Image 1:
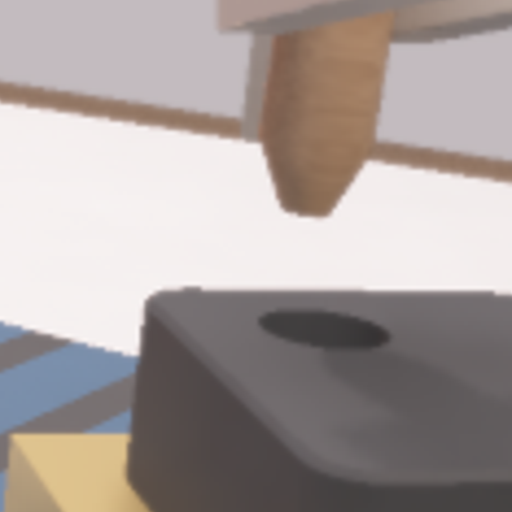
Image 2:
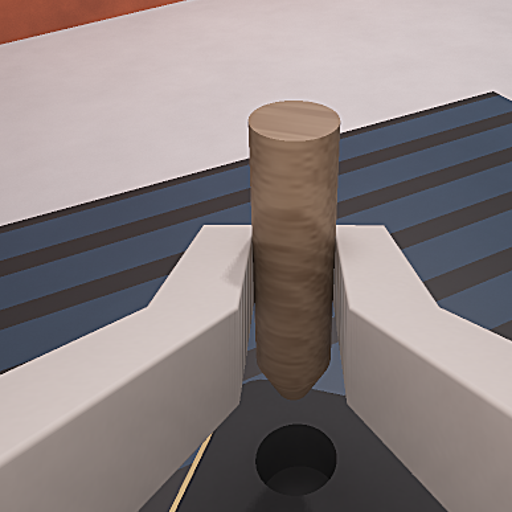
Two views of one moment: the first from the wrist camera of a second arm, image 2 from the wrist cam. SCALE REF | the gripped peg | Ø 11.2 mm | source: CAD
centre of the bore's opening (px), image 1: [324, 329]
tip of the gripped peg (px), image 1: [304, 212]
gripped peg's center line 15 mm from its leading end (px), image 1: [328, 59]
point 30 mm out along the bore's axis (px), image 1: [362, 19]
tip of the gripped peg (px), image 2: [293, 387]
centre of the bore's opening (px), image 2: [296, 458]
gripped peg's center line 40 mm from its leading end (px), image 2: [294, 163]
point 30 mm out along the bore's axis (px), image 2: [287, 312]
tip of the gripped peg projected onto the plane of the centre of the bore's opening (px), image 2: [295, 431]
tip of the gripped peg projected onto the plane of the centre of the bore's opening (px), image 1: [292, 314]
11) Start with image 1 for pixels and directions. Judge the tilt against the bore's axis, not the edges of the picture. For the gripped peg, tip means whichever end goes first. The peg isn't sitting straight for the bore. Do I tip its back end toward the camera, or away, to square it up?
Toward
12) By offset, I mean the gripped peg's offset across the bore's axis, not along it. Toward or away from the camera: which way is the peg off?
Away from the camera
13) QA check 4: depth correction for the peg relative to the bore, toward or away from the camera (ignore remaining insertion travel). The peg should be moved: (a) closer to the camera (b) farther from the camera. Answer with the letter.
a
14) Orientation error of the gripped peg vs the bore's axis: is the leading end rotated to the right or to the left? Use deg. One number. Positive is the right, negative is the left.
-2
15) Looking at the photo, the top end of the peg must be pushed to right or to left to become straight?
left
